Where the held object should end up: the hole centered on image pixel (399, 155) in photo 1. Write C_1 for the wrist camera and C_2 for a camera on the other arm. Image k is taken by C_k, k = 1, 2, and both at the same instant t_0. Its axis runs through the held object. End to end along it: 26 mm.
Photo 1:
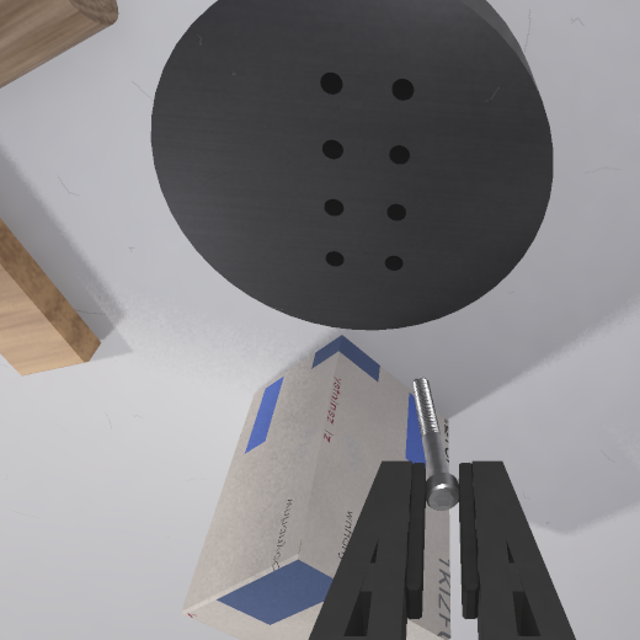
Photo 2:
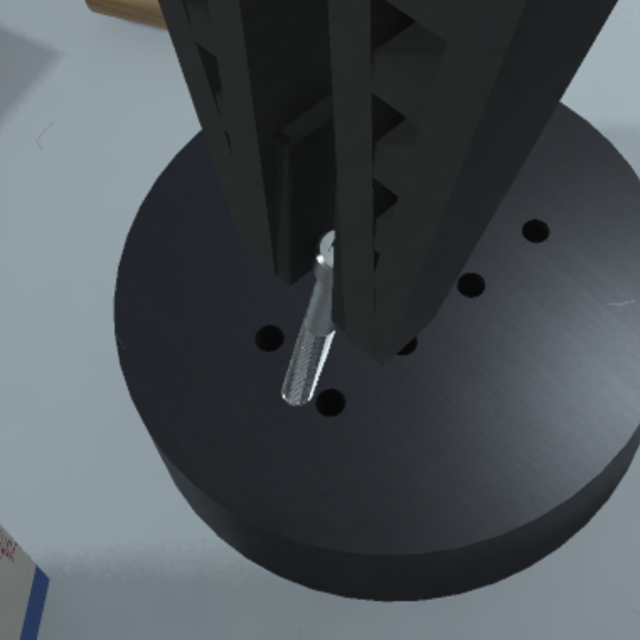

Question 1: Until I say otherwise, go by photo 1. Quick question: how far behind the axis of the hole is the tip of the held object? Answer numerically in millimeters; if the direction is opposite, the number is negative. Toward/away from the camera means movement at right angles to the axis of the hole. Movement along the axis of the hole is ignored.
30
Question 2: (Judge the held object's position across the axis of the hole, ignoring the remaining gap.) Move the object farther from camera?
No
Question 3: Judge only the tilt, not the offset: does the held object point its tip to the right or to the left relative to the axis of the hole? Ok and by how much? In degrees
Left, 8°
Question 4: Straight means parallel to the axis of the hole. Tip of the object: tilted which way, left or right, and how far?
8° to the left
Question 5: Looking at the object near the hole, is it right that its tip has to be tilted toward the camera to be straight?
Yes
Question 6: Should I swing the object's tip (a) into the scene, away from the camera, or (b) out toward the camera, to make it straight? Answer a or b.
b
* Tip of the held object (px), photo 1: (420, 383)
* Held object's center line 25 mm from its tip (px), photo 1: (442, 491)
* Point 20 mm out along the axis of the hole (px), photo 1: (391, 213)
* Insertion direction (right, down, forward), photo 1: [0.00, -0.59, 0.81]
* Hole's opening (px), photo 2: (471, 285)
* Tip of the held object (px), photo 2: (296, 392)
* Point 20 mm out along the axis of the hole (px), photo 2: (474, 199)
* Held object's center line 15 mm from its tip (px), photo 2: (321, 317)
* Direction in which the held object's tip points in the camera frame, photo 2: [-0.24, 0.59, 0.77]
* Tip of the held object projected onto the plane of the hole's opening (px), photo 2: (318, 481)
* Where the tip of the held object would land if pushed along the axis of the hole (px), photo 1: (424, 294)
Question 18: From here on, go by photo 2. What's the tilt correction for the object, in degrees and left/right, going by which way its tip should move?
14° right
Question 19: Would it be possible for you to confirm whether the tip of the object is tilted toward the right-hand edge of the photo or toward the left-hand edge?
It is tilted toward the left-hand edge.
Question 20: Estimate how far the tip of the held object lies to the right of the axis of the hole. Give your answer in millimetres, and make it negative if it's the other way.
-20
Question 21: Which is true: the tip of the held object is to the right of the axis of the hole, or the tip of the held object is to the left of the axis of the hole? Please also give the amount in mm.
Left, 20 mm
